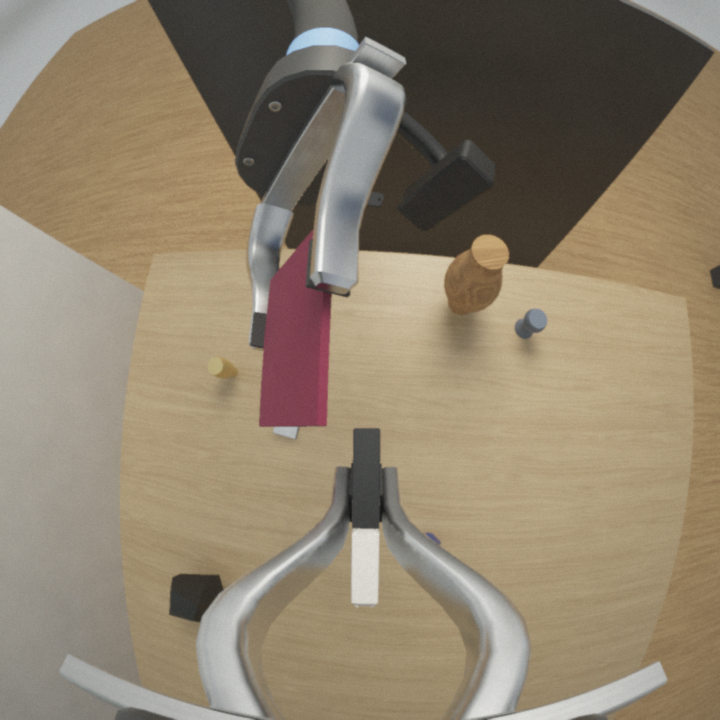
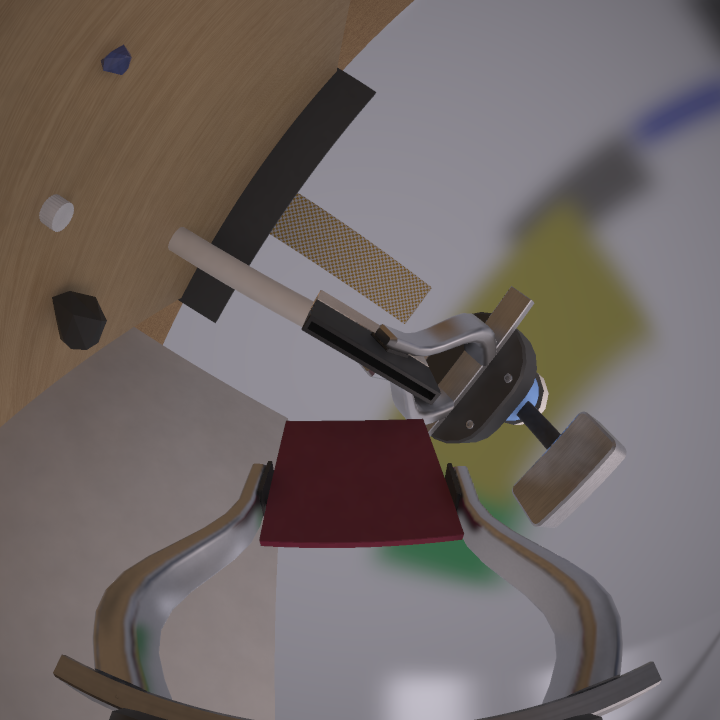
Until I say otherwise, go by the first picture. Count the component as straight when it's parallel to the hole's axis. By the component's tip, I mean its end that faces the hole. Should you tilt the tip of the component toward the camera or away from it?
toward

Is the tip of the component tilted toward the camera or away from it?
away

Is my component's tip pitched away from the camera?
Yes.

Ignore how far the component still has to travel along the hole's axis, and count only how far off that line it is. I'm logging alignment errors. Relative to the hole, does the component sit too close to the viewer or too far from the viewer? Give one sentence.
It sits too close to the viewer.

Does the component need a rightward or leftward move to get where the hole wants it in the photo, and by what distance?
Rightward, 25.6 mm

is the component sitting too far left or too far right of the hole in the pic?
too far left

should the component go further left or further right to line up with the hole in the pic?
further right
